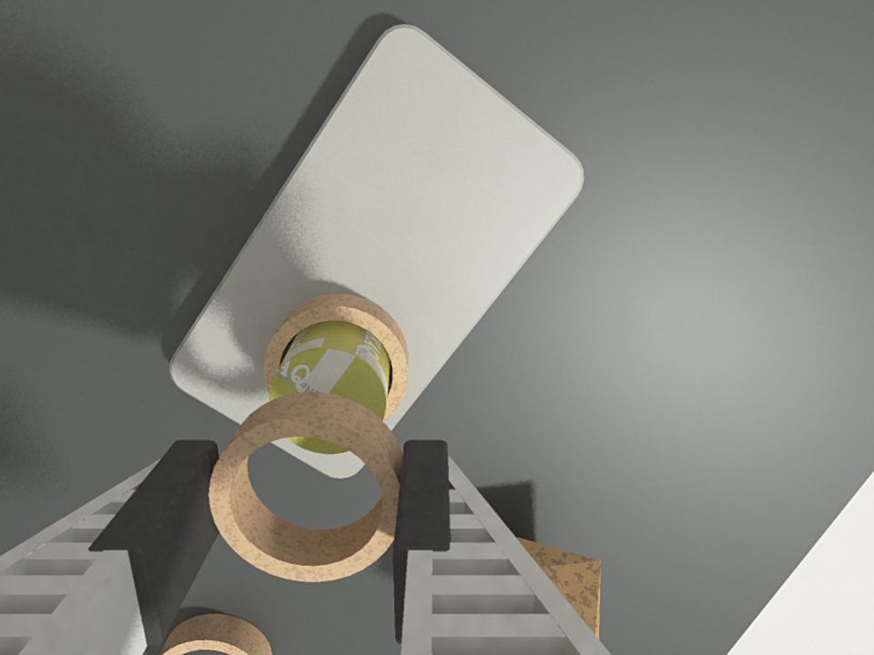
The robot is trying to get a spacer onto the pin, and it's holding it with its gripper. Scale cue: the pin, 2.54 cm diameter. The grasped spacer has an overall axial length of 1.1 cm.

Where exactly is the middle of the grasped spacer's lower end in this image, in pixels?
[317, 471]
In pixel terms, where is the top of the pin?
[327, 403]
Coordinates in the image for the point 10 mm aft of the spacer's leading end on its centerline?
[307, 501]
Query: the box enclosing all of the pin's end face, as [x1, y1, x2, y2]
[269, 348, 386, 454]
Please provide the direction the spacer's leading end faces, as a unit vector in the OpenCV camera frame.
[0.00, -0.33, 0.94]
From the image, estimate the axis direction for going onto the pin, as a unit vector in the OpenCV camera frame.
[-0.04, -0.33, 0.94]
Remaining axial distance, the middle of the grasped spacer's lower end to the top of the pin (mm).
15.6 mm
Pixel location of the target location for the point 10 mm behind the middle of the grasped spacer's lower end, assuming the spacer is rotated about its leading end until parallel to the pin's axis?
[309, 501]
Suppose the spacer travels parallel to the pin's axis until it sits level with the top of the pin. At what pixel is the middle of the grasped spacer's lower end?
[327, 432]
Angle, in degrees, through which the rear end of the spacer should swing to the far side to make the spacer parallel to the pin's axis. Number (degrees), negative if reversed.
-1
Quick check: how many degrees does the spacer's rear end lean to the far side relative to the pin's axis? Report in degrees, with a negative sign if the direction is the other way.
+1
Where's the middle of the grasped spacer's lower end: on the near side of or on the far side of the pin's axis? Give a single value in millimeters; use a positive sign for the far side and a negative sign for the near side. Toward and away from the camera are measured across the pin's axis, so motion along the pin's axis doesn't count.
+7.0
